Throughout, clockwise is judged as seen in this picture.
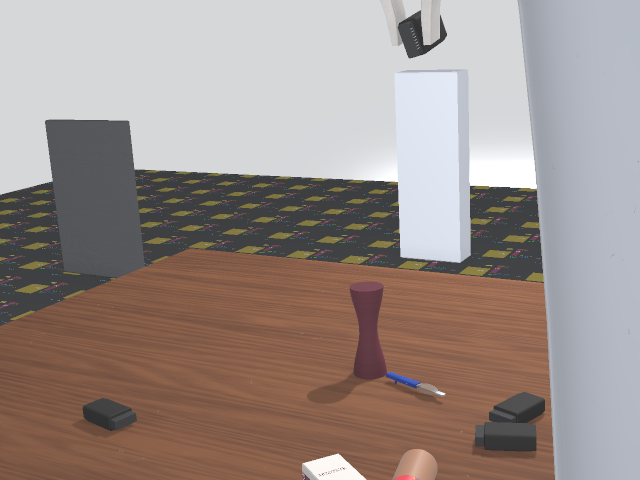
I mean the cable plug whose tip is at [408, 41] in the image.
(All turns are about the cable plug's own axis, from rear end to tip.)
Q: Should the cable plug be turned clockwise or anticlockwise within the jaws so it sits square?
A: clockwise

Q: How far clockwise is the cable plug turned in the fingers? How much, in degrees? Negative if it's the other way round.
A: -15
